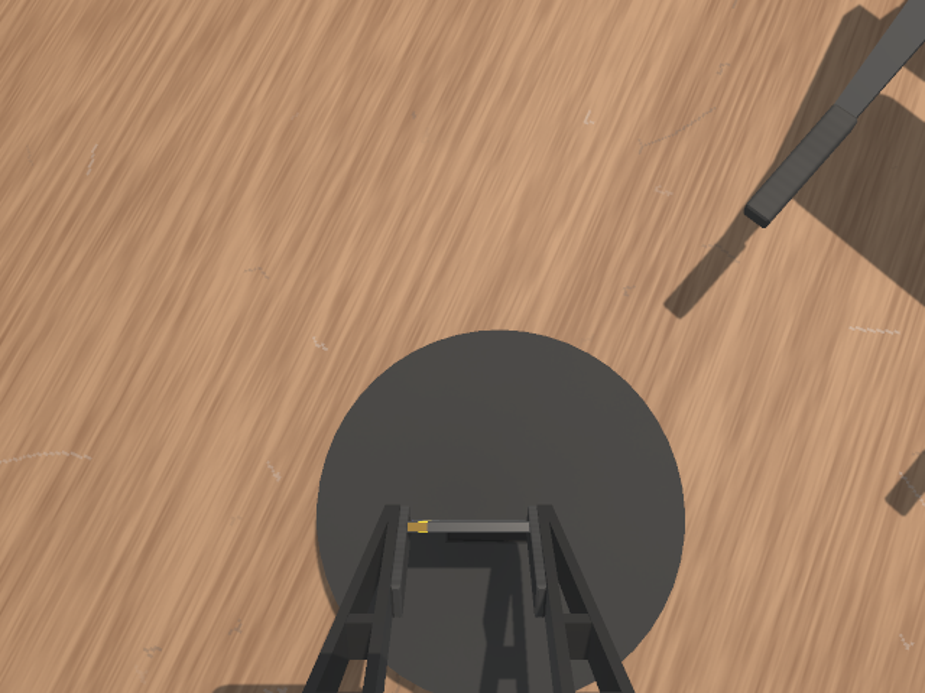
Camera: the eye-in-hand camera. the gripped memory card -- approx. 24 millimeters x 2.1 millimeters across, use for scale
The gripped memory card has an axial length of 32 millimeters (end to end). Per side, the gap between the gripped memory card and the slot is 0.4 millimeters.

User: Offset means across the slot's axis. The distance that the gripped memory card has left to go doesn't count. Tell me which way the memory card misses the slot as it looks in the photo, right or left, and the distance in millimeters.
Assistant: Left, 6.9 millimeters
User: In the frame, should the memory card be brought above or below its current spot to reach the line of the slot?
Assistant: Below
